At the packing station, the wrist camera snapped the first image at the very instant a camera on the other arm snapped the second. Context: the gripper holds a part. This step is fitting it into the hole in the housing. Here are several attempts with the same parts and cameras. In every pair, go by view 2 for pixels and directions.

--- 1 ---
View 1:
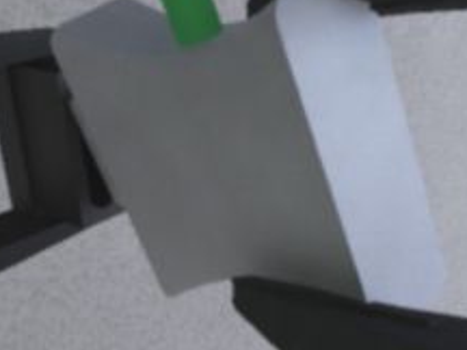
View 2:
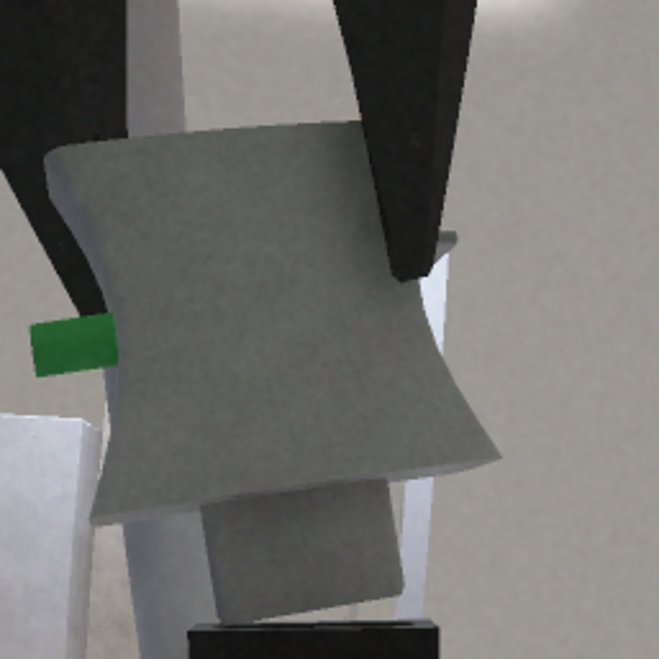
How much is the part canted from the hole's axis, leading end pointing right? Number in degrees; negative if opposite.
8
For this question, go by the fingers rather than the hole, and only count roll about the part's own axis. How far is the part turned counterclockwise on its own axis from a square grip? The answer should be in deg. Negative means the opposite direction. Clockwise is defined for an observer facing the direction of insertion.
31
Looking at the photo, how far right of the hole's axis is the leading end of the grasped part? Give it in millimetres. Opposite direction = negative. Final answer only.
0.1

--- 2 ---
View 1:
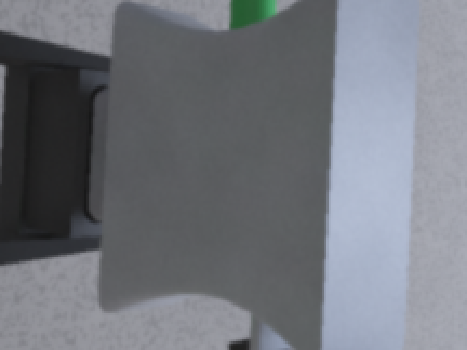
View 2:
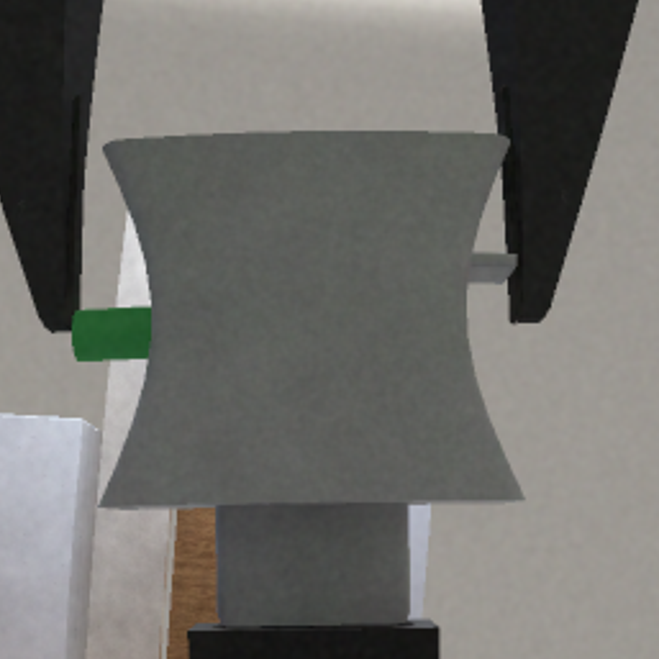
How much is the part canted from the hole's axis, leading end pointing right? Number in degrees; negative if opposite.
0
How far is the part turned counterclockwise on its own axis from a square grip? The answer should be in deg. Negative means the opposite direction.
0
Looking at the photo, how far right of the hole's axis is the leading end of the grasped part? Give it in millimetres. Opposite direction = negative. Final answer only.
0.1

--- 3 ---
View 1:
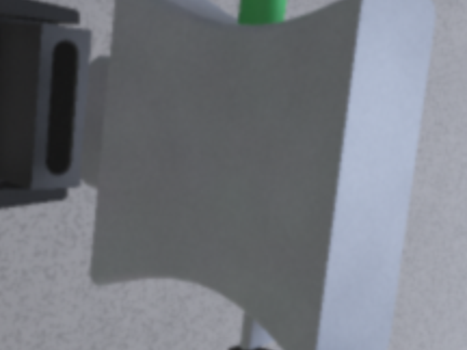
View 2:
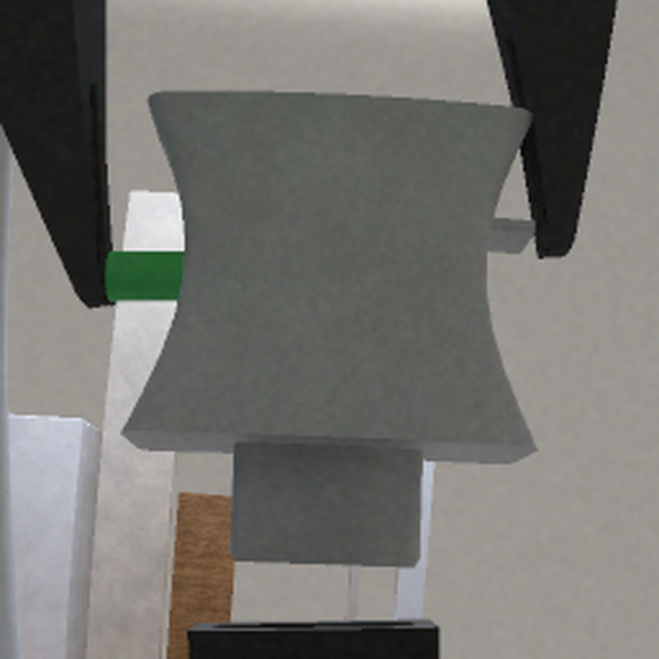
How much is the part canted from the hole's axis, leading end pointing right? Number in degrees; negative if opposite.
-3
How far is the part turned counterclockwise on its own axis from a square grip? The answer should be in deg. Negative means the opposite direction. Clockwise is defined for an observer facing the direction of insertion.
4
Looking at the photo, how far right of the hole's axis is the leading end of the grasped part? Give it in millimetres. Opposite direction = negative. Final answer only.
1.6

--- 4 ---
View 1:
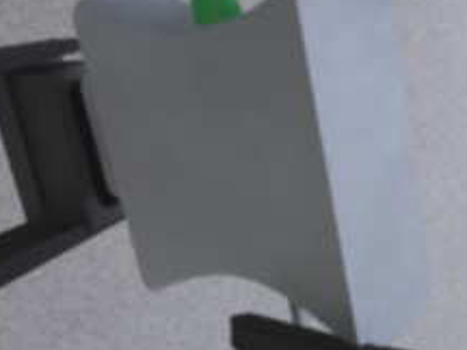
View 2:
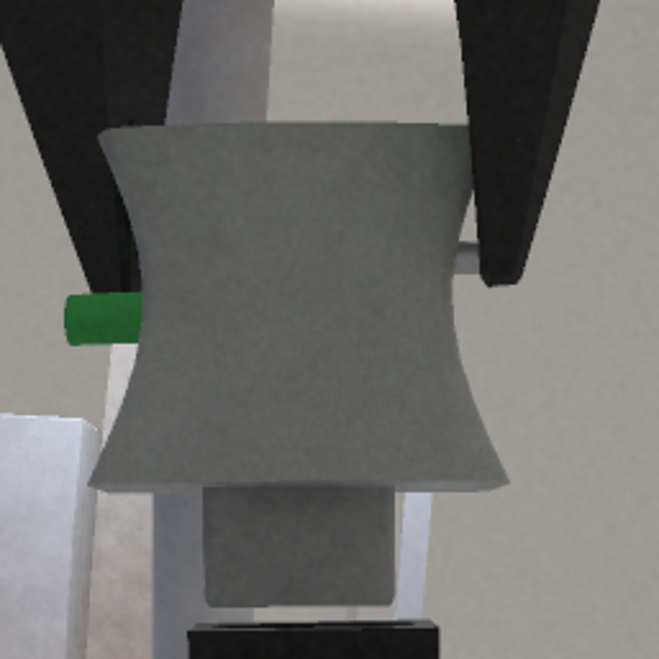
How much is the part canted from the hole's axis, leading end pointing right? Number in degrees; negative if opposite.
0
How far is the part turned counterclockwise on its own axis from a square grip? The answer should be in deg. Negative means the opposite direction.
22
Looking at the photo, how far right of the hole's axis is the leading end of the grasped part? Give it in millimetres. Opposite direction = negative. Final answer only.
-1.8
